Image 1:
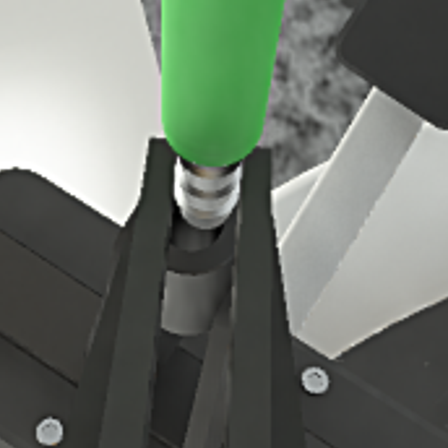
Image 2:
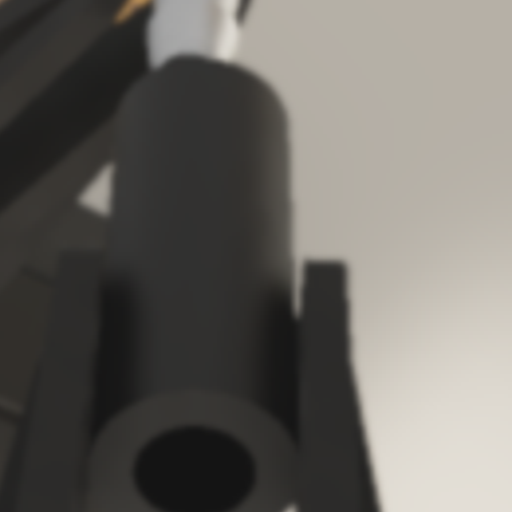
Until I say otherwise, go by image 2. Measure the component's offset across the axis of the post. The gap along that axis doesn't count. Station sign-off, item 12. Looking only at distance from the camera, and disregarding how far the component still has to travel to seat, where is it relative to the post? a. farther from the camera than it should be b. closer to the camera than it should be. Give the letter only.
a
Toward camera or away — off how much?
0.9 mm away from the camera.
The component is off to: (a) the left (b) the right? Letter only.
b
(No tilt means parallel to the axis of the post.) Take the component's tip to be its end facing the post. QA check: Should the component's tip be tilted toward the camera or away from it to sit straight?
The tip should be tilted 2.3° toward the camera.
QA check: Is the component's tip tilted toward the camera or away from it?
The tip is tilted 2.3° away from the camera.
